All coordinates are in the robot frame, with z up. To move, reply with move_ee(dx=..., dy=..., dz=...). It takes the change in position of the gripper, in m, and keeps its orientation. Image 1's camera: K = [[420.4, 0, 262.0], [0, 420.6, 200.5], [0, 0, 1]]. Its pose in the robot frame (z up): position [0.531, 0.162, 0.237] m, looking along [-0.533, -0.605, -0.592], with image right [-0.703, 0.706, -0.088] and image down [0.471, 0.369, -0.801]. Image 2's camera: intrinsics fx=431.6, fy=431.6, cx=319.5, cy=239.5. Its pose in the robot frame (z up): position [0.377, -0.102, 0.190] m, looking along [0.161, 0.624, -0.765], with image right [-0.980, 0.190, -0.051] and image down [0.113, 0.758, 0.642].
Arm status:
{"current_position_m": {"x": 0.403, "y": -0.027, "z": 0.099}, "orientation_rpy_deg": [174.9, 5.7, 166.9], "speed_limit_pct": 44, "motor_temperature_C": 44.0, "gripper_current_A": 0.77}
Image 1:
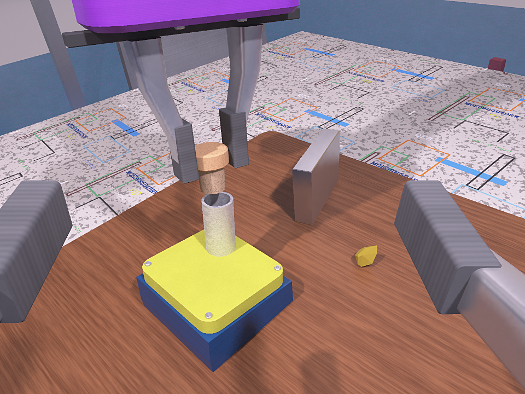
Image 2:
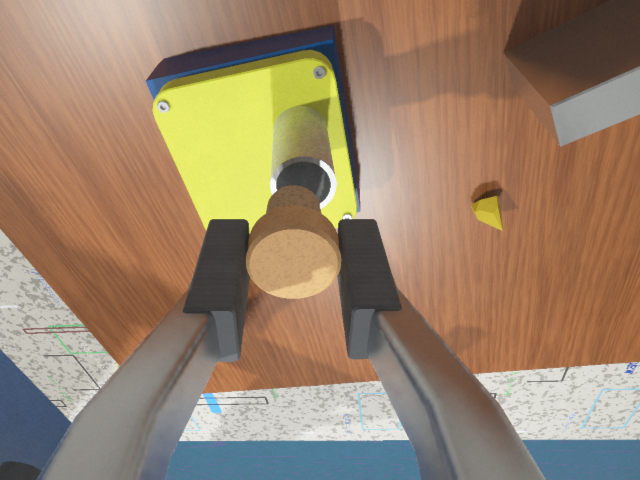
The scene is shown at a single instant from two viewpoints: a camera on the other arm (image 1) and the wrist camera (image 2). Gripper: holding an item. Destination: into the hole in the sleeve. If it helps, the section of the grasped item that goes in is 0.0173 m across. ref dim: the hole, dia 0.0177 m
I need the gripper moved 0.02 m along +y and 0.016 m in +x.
move_ee(dx=0.016, dy=0.020, dz=0.000)
